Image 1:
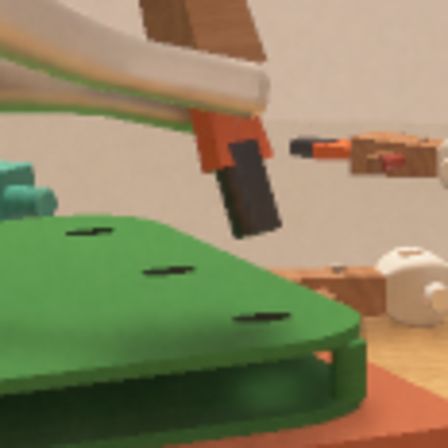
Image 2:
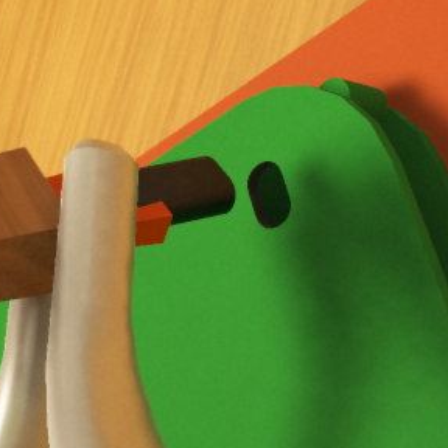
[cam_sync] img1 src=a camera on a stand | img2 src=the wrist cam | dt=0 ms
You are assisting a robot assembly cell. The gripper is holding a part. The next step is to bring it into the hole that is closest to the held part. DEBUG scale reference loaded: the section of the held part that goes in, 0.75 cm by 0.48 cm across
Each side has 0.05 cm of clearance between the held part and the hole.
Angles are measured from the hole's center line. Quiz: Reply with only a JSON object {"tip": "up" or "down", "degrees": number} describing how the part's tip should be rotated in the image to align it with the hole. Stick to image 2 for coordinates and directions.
{"tip": "down", "degrees": 16.0}

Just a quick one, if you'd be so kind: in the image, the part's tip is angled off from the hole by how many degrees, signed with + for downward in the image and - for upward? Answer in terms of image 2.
-16.0°

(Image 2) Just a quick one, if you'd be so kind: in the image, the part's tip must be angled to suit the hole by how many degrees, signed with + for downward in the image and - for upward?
+16.0°

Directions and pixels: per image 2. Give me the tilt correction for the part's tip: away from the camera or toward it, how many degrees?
Away from the camera, 10.9°

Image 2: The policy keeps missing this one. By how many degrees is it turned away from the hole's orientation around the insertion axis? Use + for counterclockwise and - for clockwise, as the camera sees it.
23.8°

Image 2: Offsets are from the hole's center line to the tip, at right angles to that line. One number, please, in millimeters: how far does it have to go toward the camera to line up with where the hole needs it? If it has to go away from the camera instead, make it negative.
-2.8 mm

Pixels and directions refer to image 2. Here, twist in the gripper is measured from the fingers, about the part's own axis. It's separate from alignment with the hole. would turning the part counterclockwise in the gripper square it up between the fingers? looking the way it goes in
no
